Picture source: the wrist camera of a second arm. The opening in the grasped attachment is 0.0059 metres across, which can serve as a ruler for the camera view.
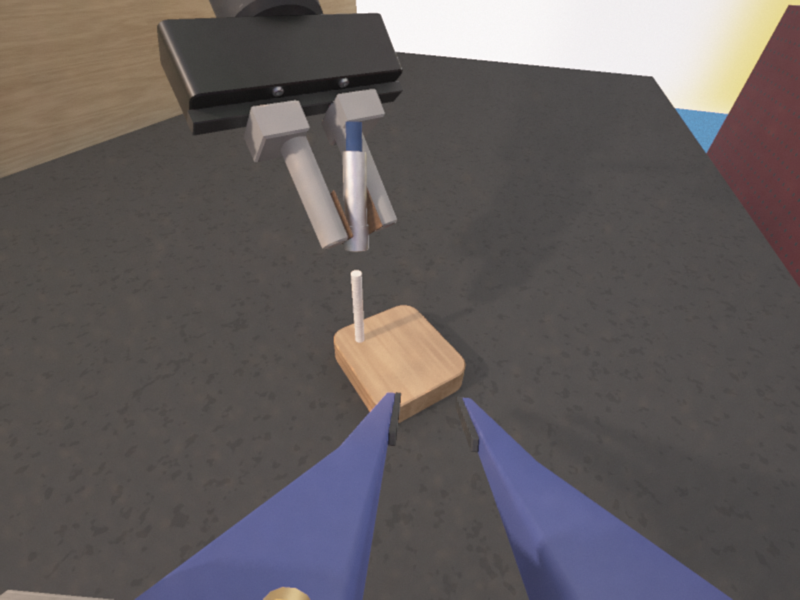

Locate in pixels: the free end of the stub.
[356, 273]
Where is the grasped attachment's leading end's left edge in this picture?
[343, 249]
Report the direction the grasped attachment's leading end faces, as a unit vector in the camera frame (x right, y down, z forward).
[-0.02, 0.94, 0.33]
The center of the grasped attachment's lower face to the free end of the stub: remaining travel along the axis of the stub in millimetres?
11.2 mm
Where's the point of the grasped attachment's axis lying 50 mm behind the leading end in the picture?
[354, 145]
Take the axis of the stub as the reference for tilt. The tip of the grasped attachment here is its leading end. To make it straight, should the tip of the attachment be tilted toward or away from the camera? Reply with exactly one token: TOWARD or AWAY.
AWAY
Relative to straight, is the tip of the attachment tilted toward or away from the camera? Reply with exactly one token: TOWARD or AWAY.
TOWARD
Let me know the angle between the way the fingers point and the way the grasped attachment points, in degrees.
26°
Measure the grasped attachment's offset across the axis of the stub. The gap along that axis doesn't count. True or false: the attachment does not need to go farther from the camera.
True
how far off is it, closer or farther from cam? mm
farther, 6.1 mm
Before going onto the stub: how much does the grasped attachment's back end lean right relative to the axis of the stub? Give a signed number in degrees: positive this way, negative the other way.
+2
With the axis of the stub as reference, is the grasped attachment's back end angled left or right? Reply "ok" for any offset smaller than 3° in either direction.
ok
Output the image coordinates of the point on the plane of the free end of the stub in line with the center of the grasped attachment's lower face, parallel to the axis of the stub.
[357, 266]
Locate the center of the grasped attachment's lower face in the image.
[356, 249]
